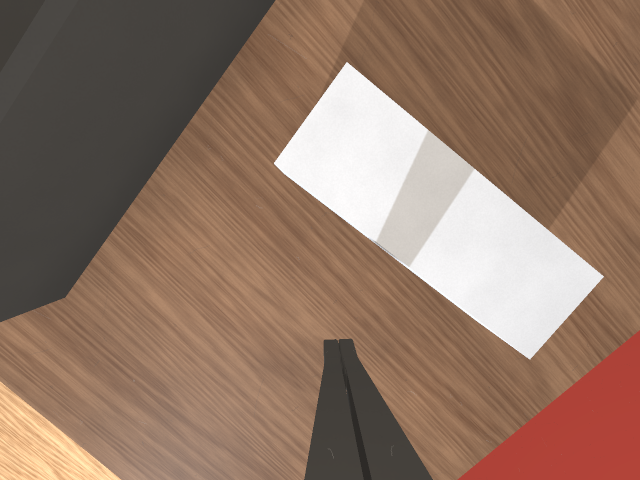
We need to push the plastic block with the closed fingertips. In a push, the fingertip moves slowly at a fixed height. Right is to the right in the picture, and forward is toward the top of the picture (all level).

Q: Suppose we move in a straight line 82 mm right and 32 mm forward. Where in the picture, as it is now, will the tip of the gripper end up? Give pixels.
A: (513, 280)

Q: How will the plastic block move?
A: It slides, and turns counterclockwise by about 20° (seen from above).

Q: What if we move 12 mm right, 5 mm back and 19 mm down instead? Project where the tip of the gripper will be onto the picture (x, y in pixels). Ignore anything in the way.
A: (356, 336)

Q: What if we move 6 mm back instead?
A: (338, 358)

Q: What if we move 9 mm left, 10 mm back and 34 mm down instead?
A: (317, 332)

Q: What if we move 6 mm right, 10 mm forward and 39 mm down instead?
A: (341, 298)

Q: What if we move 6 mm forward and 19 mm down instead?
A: (335, 317)

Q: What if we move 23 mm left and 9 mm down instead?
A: (291, 337)
